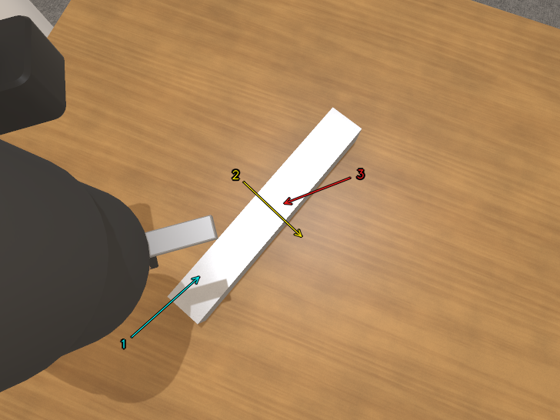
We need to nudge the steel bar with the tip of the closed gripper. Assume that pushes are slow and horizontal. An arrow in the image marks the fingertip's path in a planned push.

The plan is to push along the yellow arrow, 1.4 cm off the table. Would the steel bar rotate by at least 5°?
Yes.
